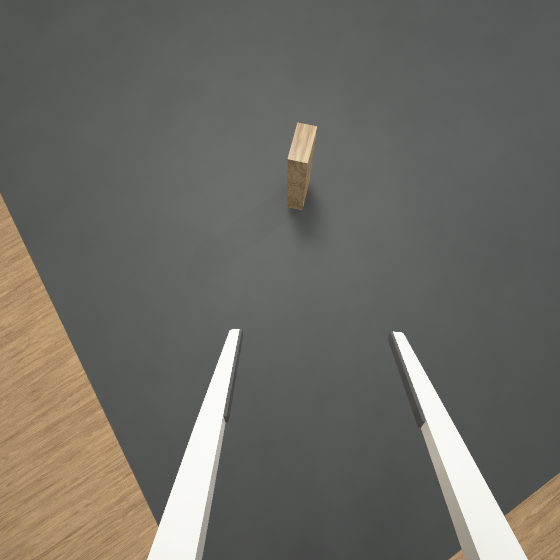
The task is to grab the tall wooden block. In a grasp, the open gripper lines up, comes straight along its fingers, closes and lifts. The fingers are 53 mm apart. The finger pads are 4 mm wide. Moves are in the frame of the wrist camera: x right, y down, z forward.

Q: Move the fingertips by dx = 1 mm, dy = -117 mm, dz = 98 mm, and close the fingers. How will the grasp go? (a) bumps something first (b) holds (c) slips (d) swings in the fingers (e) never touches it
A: b

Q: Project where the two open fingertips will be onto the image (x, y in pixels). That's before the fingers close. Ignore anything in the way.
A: (261, 144) and (335, 144)

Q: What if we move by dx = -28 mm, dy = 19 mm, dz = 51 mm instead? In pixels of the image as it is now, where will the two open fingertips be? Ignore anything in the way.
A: (205, 349) and (301, 350)

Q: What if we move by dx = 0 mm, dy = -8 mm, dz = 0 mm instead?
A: (242, 310) and (388, 312)

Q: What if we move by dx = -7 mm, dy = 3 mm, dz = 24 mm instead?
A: (234, 328) and (351, 330)

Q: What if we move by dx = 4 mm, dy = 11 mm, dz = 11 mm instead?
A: (255, 354) and (386, 357)

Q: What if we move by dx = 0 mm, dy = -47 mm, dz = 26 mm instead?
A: (250, 218) and (366, 219)

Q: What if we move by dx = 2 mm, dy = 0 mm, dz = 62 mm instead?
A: (260, 312) and (350, 313)

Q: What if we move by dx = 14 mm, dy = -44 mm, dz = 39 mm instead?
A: (280, 231) and (385, 232)

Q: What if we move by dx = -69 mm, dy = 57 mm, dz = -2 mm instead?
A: (52, 490) and (197, 495)
